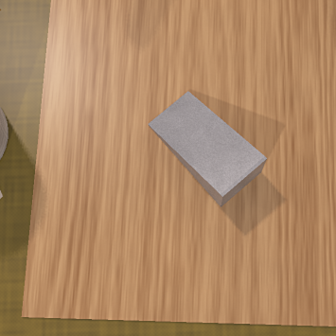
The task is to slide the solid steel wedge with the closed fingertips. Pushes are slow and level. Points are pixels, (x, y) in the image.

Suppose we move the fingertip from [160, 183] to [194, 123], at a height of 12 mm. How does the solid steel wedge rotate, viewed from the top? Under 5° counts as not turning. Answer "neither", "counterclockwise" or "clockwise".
clockwise
